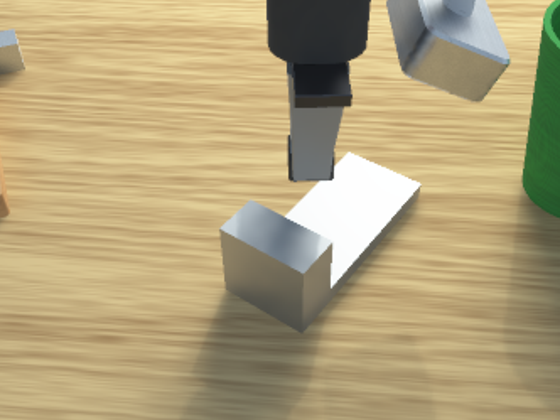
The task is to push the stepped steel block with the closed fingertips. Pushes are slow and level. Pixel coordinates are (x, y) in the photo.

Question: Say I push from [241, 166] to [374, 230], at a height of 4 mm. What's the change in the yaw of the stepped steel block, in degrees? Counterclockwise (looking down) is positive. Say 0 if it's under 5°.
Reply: -45
